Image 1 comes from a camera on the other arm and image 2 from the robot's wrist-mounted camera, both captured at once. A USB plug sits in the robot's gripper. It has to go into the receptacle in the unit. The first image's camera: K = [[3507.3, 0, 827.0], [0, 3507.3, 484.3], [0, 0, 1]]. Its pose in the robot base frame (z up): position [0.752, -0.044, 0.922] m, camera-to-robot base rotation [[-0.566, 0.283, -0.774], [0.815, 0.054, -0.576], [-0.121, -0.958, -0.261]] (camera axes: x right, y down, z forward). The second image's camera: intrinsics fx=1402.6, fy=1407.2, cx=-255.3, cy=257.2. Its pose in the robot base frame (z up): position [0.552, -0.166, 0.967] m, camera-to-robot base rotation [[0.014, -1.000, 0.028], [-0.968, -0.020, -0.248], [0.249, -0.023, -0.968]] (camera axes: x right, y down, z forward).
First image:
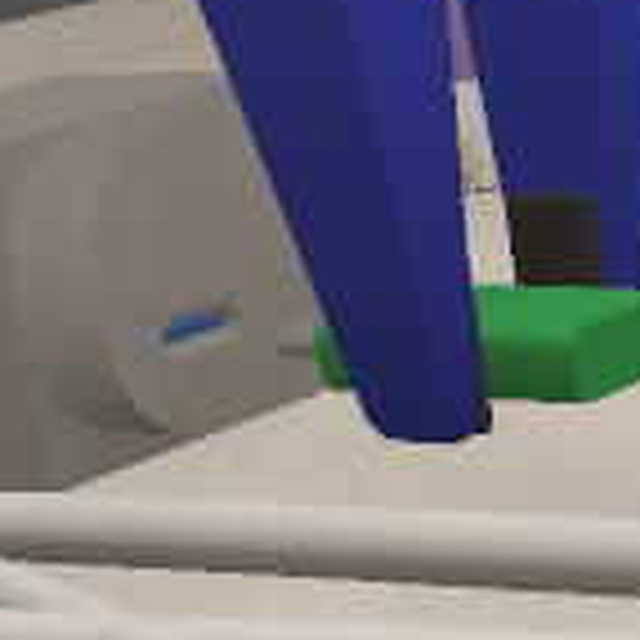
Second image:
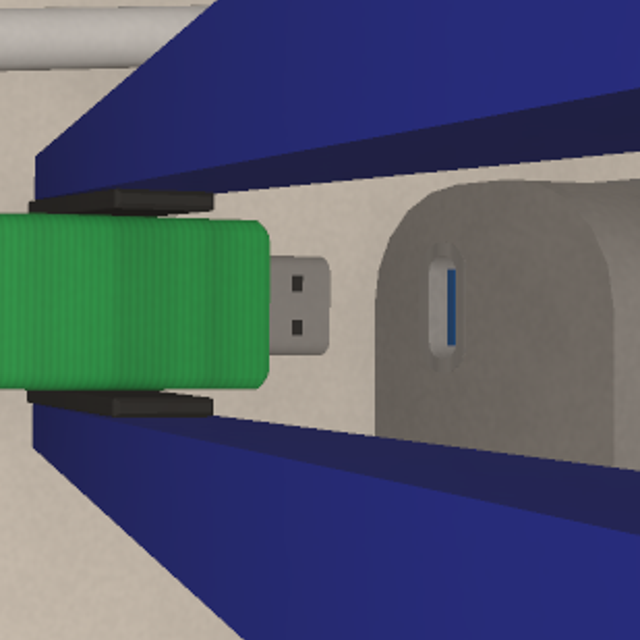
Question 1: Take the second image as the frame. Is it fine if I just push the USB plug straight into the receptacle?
Yes. It's lined up and straight, so push it straight in.
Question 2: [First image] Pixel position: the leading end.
(309, 332)
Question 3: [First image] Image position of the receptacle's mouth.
(201, 330)
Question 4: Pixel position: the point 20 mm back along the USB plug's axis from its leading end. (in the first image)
(496, 340)
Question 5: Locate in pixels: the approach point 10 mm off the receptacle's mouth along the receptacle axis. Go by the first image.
(289, 334)
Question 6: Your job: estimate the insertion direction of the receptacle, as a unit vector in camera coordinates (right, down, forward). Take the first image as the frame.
[-0.82, -0.05, 0.58]
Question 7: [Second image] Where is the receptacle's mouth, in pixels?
(442, 307)
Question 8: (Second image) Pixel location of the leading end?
(322, 305)
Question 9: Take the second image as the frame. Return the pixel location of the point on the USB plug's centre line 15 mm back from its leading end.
(163, 303)
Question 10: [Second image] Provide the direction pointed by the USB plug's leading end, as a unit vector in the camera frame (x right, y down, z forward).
[0.97, 0.02, 0.25]
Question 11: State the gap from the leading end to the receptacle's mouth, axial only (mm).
12.3
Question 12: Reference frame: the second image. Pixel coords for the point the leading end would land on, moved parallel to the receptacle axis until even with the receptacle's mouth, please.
(444, 307)
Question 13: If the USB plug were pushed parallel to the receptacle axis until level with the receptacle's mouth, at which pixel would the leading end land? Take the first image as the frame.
(201, 328)
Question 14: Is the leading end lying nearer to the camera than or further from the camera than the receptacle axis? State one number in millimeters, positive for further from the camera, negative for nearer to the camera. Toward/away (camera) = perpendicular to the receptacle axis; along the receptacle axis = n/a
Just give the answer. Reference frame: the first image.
-0.1
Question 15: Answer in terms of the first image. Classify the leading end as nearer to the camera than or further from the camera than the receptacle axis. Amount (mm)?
0.1 mm nearer
